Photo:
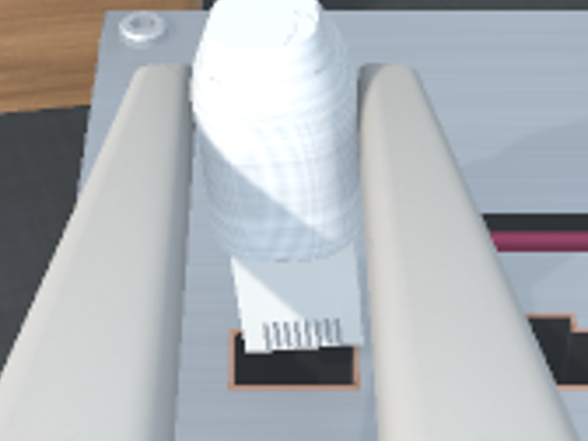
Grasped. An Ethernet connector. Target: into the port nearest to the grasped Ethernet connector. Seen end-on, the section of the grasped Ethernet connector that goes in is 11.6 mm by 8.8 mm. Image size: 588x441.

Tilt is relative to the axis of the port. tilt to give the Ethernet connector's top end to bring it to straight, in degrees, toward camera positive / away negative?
+2°

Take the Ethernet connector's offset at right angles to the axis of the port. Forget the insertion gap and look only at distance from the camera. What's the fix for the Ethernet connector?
Move it toward the camera.

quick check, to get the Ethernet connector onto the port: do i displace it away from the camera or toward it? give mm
toward the camera, 1 mm

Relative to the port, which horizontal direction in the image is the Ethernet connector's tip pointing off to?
Right

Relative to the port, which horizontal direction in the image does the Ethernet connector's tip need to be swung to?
Left

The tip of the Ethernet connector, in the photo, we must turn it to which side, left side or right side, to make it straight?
left

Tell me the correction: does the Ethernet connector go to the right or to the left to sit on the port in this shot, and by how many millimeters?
To the left, 1 millimeter

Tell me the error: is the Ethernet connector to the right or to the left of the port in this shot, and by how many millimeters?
To the right, 1 millimeter
